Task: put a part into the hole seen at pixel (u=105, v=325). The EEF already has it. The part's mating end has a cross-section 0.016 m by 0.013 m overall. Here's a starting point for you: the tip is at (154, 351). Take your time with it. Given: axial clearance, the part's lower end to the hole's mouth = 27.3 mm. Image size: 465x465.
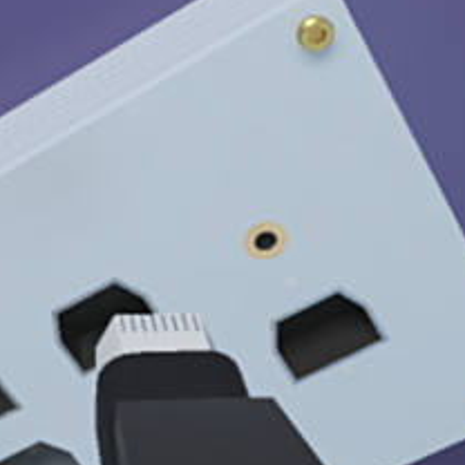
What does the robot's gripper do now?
Twist the part 31 deg anticlockwise, as seen from its tail end. Shift the part 6.3 mm to the left and 14.1 mm further from the camera. Then guide it straight in.
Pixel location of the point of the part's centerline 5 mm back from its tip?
(160, 375)
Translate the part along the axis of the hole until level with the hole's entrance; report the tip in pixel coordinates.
(127, 247)
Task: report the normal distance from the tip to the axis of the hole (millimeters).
15.5
